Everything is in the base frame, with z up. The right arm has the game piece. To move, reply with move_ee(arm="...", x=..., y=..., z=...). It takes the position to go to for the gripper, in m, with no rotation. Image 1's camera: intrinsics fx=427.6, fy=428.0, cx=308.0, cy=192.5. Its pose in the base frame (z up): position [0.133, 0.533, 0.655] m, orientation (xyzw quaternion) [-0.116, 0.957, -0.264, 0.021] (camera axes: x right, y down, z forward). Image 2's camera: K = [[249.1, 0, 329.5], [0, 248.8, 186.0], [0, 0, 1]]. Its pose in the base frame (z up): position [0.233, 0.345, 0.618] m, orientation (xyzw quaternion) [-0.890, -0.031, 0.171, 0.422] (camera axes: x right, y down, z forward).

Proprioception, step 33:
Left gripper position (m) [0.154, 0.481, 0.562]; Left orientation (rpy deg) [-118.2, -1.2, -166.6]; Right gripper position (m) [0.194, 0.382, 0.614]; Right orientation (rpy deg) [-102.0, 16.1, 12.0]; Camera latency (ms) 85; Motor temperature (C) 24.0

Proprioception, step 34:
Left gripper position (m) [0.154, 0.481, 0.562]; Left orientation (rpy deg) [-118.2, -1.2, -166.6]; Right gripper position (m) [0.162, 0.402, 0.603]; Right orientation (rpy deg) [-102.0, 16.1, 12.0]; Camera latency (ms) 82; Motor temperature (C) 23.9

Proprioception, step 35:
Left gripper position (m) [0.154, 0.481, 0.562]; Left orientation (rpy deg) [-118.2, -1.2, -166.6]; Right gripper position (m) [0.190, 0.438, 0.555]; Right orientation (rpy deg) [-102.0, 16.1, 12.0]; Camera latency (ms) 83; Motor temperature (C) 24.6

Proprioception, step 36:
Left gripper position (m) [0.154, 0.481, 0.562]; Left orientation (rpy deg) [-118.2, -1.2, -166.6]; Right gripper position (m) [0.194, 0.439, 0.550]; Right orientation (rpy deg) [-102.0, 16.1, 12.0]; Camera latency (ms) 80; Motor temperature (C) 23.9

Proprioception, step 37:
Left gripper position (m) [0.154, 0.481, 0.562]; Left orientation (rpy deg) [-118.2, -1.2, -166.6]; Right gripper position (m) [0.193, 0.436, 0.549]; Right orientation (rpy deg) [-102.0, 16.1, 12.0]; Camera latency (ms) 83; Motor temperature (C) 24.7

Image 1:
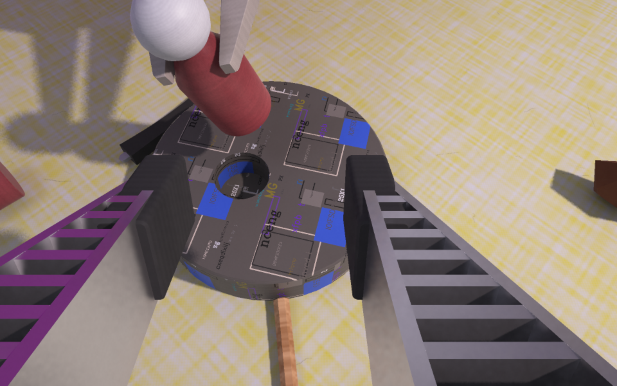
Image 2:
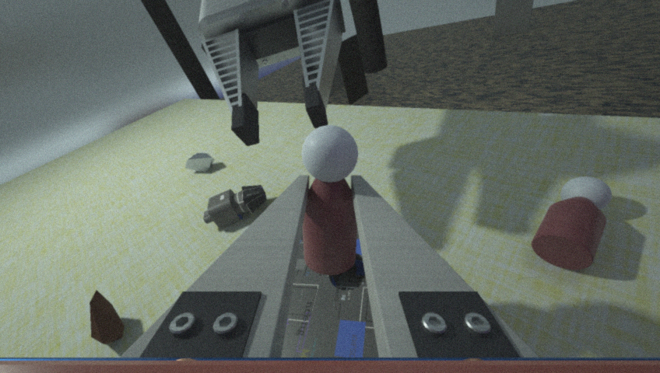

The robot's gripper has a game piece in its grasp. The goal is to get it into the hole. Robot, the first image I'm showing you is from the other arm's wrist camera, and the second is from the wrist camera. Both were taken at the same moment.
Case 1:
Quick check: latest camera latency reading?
83 ms
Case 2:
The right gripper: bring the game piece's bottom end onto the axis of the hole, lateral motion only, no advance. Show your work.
Now at [0.193, 0.436, 0.549]
Move by [0.000, 0.013, 0.000]
x: 0.193 + 0.000 = 0.193
y: 0.436 + 0.013 = 0.449
z: 0.549 + 0.000 = 0.549
Answer: move_ee(arm="right", x=0.193, y=0.449, z=0.549)
